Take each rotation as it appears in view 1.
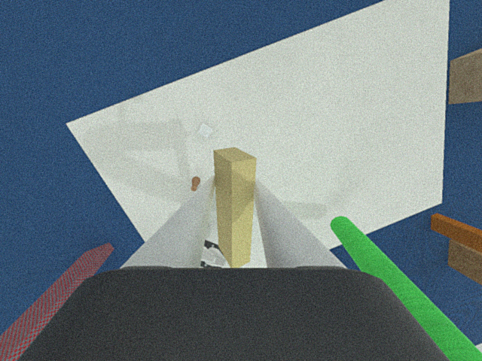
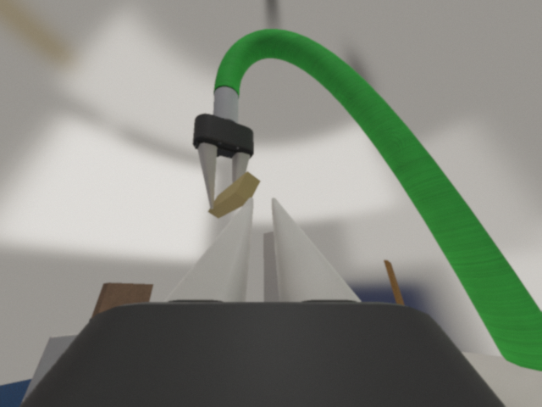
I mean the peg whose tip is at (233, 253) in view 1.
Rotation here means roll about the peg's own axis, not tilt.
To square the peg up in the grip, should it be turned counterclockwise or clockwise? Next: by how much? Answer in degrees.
28° clockwise
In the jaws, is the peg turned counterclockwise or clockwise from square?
Counterclockwise
